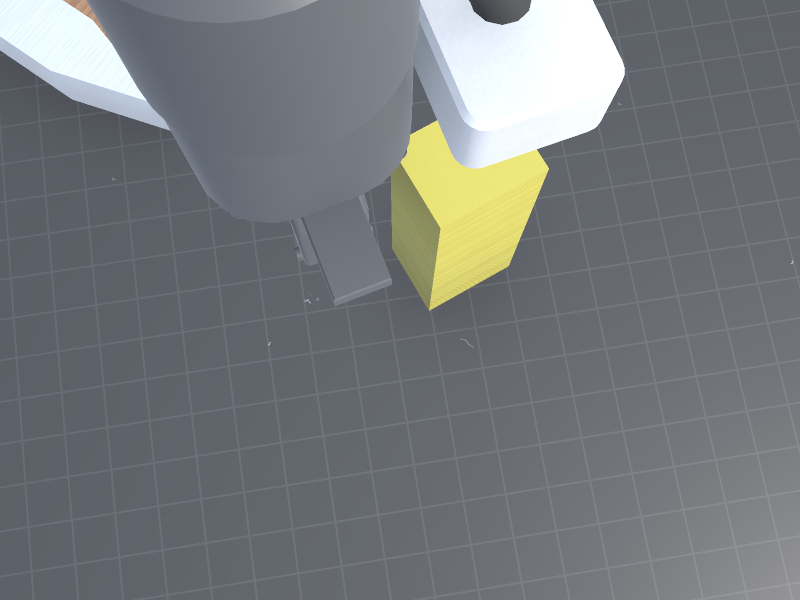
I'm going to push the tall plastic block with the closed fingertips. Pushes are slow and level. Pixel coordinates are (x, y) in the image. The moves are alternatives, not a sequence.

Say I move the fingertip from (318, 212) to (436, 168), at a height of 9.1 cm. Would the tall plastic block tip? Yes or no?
Yes

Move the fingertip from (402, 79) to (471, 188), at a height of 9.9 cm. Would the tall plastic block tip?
Yes
